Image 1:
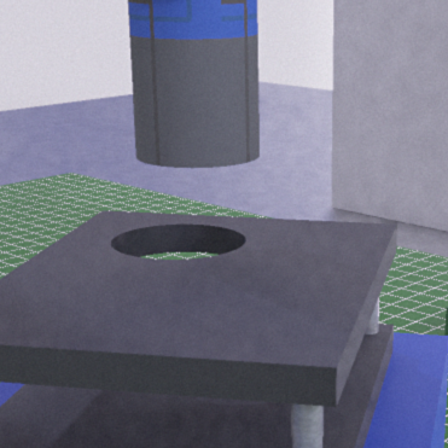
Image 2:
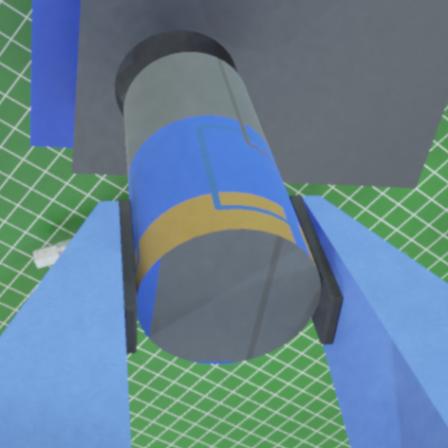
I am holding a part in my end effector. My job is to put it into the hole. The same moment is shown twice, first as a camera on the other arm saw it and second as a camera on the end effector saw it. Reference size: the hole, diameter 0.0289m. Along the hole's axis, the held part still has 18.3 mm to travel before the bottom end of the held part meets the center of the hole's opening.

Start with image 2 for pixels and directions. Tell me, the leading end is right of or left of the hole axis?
Right

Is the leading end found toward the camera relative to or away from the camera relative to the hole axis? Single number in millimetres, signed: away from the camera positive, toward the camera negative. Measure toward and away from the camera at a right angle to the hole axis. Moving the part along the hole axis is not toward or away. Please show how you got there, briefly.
Image 2: leading end at (186, 108), hole at (176, 87)
Image 1: leading end at (198, 155), hole at (178, 240)
Let g be the gap along the axis, d the offset away from image 2's camera, and s the offset to the right in image 2
s ≈ 1.0 mm
In image 2 it looks 4.6 mm out along the axis: 0.48 g + 0.88 d - 0.01 s = 4.6
In image 1 it looks 17.4 mm out along the axis: 0.97 g - 0.26 s = 17.4
Solving: g = 18.2 mm, d = -4.7 mm
So: -4.7
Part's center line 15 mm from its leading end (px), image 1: (195, 81)
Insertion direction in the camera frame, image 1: [0.00, 0.93, 0.36]
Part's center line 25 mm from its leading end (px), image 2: (202, 180)
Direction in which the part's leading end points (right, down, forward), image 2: [-0.08, -0.51, 0.86]
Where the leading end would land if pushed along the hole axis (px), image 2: (177, 68)
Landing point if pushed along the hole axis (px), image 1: (201, 241)

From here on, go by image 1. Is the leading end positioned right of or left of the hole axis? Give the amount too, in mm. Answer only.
4.8 mm right

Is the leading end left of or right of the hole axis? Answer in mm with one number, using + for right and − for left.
4.8
